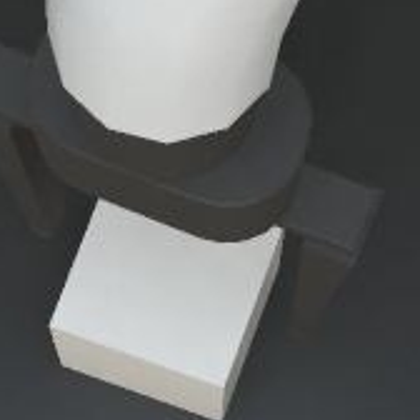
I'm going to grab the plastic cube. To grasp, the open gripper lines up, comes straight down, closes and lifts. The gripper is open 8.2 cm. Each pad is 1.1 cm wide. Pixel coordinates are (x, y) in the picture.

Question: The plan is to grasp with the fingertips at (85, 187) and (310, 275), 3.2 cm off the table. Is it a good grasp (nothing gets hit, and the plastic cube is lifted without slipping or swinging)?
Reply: Yes
